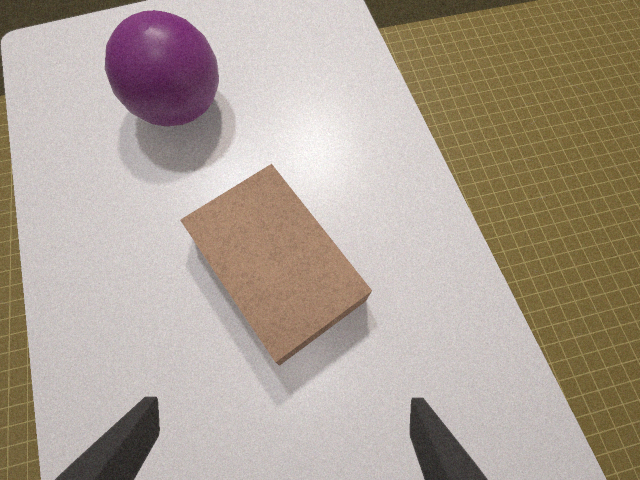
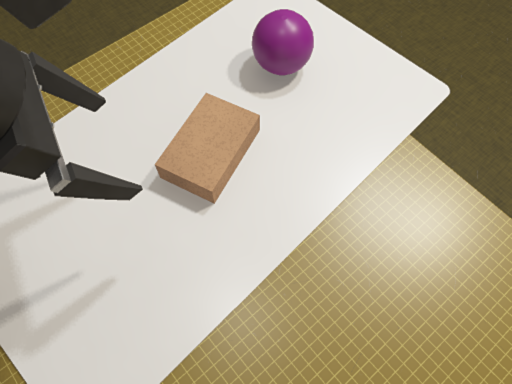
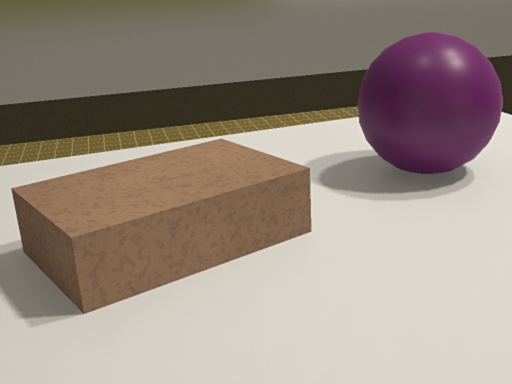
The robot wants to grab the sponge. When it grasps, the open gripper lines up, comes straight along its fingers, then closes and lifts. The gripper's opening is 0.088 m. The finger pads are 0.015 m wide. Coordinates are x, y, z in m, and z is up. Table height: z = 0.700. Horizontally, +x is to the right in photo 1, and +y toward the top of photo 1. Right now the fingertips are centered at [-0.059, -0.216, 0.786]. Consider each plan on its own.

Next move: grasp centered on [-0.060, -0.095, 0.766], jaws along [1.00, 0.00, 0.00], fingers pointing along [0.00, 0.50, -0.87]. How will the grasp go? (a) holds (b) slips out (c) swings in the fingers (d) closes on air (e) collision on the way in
d

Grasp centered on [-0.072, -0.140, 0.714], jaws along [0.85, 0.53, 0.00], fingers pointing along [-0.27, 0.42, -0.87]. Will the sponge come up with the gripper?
Yes

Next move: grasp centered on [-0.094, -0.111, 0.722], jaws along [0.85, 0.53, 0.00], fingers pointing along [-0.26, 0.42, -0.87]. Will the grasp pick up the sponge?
Yes

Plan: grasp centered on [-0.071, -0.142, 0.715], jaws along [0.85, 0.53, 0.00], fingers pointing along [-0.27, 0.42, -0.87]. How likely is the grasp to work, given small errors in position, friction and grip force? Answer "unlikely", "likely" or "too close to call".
likely

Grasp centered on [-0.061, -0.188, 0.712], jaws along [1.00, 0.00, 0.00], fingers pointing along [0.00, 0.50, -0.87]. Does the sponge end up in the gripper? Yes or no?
No

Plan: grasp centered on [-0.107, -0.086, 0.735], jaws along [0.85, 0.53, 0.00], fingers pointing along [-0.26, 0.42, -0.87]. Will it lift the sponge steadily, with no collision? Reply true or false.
false

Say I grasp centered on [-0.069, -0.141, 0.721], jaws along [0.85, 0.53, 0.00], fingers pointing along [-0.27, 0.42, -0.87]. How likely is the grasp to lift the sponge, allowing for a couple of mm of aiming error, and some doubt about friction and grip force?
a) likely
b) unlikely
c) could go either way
a

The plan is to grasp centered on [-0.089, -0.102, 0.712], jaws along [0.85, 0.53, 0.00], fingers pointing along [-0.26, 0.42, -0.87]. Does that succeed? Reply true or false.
true
